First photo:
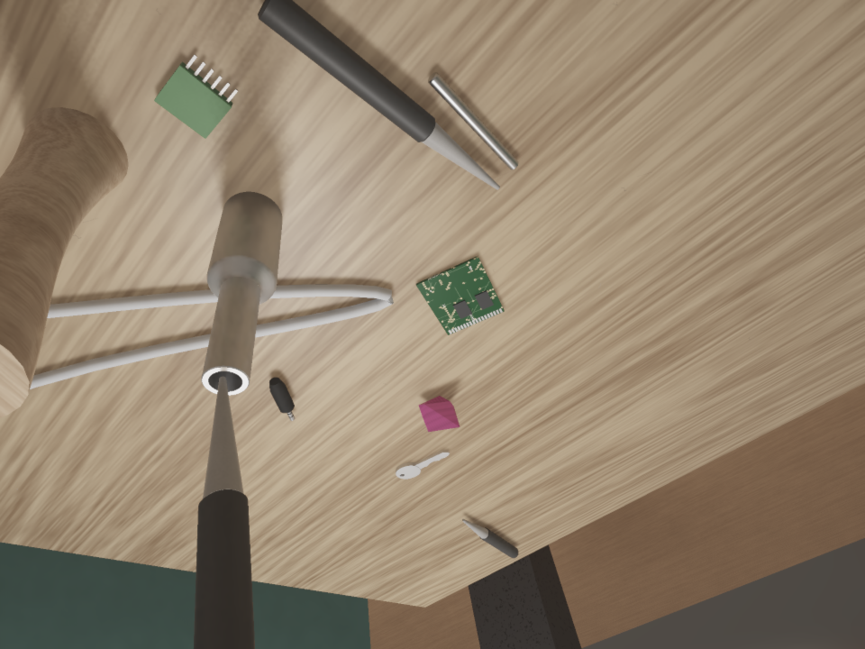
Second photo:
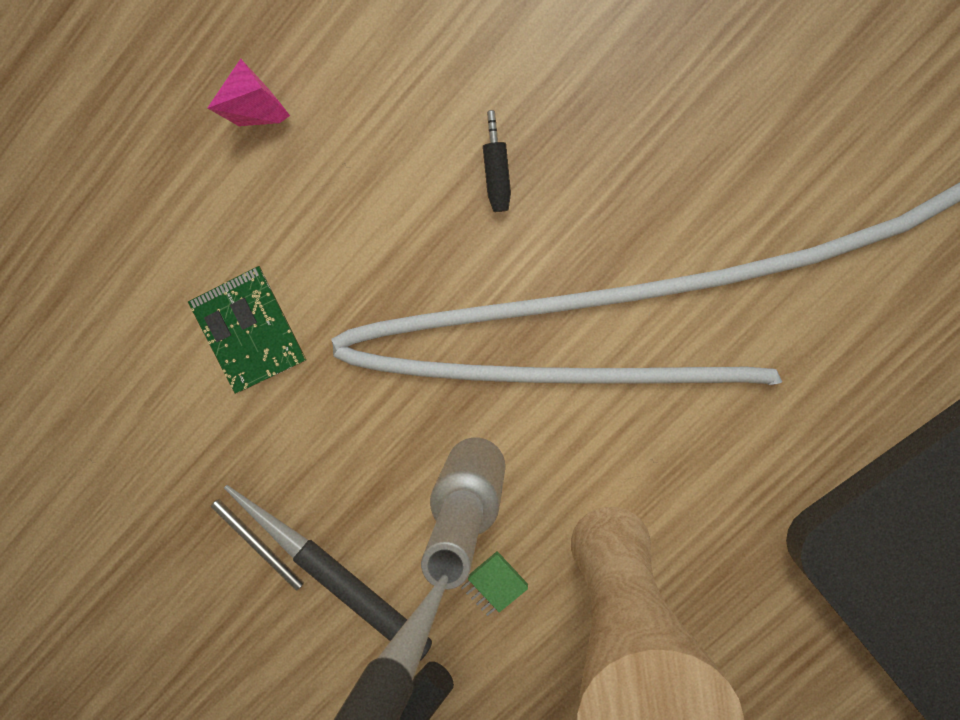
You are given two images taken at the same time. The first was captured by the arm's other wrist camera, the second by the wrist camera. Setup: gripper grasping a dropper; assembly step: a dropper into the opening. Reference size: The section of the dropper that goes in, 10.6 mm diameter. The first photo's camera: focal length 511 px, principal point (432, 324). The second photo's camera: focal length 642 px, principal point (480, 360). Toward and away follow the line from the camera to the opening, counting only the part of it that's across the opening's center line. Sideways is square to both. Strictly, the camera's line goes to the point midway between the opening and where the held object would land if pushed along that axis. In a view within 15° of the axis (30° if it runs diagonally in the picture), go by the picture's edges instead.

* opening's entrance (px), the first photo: (225, 381)
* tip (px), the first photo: (222, 378)
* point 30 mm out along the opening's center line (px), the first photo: (212, 459)
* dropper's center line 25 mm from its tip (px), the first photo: (223, 438)
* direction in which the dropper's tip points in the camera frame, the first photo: [-0.30, -0.63, 0.72]
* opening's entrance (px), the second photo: (445, 566)
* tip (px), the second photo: (444, 578)
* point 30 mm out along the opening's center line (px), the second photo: (429, 618)
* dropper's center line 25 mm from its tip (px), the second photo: (418, 626)
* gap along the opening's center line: 1.4 mm
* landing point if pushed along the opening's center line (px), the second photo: (445, 576)
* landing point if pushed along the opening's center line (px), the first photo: (223, 375)
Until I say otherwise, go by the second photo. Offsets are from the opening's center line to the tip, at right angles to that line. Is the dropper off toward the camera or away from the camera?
away from the camera
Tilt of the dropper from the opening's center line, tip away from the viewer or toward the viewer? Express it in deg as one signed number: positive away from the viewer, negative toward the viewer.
-5
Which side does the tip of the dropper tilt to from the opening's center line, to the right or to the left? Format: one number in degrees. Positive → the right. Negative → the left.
7
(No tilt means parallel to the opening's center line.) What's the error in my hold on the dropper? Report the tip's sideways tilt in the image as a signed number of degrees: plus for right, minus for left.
7°
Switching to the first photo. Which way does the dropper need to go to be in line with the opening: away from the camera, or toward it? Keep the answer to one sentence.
It needs to go away from the camera.
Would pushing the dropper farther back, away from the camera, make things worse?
No
